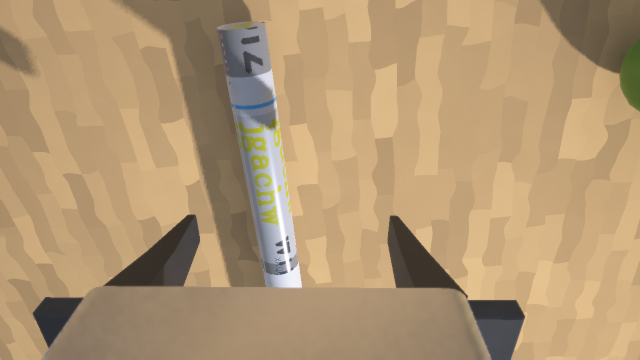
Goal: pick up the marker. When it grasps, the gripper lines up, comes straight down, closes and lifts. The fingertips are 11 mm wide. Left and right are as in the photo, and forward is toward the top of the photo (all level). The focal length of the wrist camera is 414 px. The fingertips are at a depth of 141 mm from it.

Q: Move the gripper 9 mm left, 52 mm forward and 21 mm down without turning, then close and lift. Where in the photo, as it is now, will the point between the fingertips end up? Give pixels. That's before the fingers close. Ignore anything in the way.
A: (265, 57)

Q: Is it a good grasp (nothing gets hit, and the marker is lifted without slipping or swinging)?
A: No

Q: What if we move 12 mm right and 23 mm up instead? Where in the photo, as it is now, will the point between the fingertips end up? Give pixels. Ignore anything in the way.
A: (329, 274)

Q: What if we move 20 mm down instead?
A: (296, 196)

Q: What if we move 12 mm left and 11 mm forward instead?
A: (255, 200)
